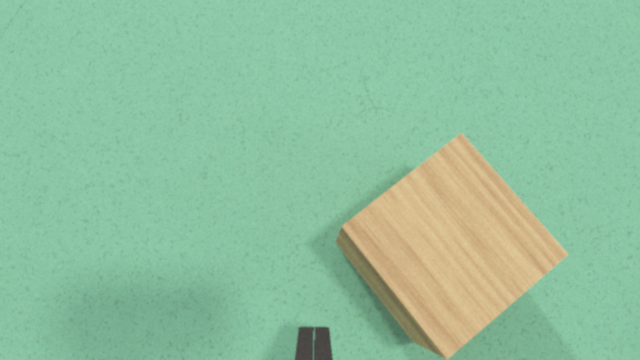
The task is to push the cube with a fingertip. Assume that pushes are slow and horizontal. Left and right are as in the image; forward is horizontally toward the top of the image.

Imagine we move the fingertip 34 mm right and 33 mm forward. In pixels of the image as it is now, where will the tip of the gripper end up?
[410, 235]

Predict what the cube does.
It slides, and turns clockwise by about 20° (seen from above).
